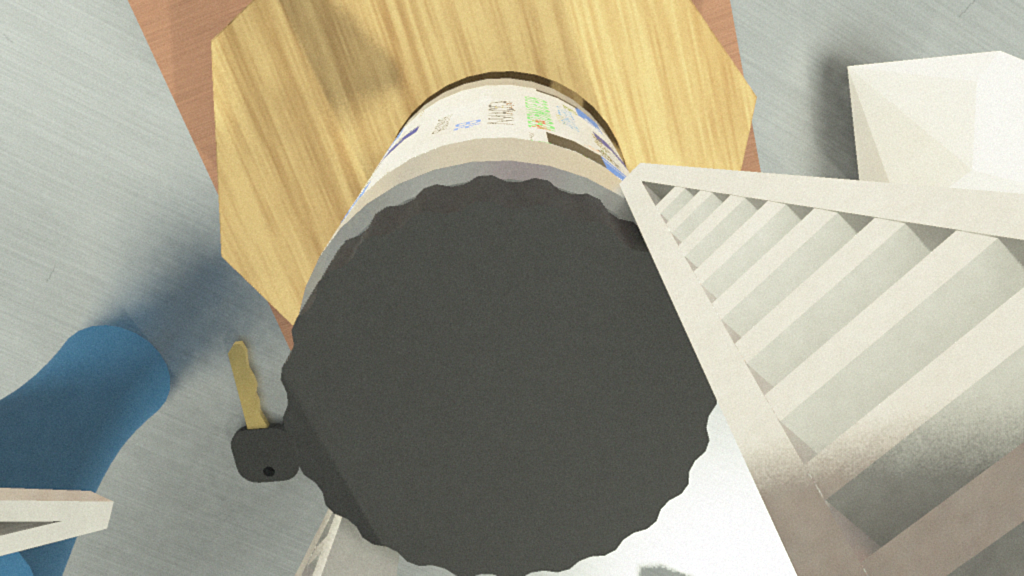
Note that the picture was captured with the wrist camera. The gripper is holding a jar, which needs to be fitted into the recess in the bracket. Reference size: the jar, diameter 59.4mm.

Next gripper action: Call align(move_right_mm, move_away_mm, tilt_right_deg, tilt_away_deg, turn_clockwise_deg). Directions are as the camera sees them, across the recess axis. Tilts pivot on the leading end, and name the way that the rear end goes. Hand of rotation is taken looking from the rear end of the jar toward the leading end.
align(0.7, 0.3, 0, 0, 0)
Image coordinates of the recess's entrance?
(505, 197)
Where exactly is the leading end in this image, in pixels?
(502, 201)
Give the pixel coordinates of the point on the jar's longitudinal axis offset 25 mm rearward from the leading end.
(502, 234)
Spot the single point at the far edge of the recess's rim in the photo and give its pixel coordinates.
(503, 309)
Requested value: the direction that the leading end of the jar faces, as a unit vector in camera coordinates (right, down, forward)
[-0.01, -0.39, 0.92]
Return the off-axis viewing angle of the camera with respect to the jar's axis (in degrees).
16.3
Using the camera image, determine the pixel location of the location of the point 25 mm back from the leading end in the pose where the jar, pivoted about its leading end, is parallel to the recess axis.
(502, 234)
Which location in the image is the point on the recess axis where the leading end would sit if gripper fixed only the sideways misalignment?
(505, 203)
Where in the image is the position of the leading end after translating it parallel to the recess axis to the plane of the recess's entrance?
(503, 196)
